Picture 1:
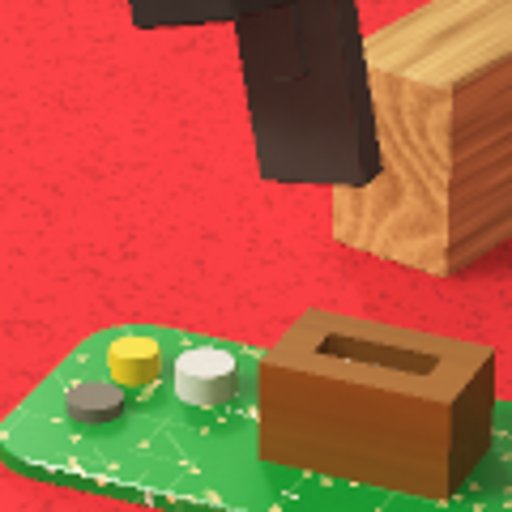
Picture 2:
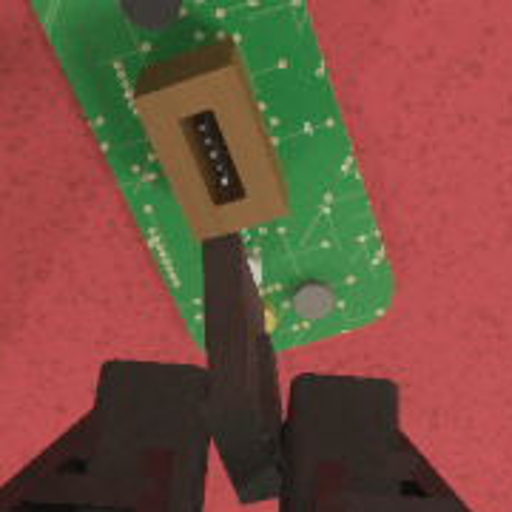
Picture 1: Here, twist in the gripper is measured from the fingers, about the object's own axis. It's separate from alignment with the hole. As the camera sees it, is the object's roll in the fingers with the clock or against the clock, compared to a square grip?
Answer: against the clock
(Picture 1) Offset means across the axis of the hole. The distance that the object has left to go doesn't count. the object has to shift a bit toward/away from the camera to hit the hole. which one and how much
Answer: toward, 2.0 mm
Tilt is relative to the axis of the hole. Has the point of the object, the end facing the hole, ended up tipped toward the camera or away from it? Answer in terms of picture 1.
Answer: Toward the camera
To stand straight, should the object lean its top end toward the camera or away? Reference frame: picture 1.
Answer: toward
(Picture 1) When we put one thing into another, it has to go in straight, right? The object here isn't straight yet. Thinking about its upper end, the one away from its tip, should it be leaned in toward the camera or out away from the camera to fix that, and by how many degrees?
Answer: In toward the camera, 5 degrees.
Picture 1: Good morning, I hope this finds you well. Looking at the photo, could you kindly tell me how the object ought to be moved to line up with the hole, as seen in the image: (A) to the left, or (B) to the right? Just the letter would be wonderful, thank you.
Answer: B
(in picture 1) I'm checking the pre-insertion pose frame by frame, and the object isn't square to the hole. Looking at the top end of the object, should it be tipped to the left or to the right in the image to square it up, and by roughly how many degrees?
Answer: To the right, about 10°
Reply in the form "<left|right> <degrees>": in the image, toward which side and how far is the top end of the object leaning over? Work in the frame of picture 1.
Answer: left 10
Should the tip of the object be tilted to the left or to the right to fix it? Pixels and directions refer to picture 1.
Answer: The tip should be tilted to the left.
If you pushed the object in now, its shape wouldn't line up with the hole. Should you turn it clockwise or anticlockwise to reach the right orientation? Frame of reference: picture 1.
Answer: Turn it anticlockwise.
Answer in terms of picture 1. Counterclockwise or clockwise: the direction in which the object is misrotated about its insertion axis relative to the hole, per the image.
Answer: clockwise
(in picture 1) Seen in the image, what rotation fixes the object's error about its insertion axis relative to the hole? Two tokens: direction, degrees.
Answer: anticlockwise 6
